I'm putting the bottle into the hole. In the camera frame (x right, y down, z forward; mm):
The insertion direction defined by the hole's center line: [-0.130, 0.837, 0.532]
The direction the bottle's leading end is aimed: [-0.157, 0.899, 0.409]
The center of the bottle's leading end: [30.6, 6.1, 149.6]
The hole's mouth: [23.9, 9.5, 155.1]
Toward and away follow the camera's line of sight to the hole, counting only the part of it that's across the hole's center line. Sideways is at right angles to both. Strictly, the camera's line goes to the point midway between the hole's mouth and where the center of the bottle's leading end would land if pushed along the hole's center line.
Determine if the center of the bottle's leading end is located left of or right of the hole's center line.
right
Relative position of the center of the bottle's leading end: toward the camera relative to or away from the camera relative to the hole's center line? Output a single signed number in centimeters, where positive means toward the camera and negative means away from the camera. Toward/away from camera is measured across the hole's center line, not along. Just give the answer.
0.10
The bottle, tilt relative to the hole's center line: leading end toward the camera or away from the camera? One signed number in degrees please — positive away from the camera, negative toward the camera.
-8
